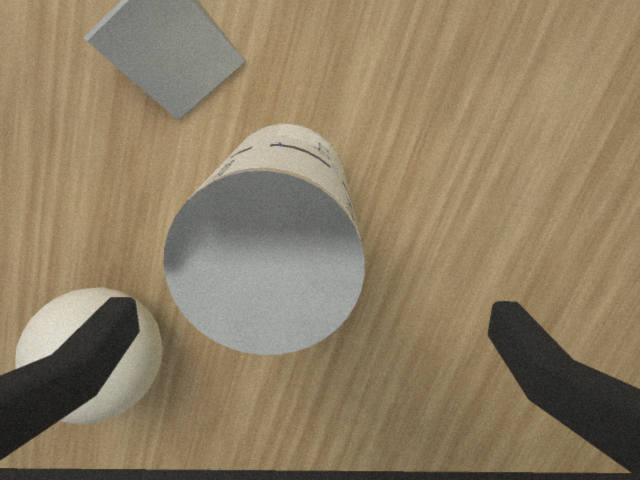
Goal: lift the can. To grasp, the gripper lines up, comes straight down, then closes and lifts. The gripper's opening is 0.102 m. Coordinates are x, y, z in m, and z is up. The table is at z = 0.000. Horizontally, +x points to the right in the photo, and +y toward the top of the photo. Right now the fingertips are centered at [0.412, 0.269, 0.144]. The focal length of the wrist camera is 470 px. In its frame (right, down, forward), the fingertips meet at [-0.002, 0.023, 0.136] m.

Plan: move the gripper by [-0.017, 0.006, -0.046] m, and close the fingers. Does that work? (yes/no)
yes

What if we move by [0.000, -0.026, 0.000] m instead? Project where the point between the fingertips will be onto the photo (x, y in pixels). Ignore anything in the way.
[314, 392]

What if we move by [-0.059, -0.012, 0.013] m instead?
[96, 380]
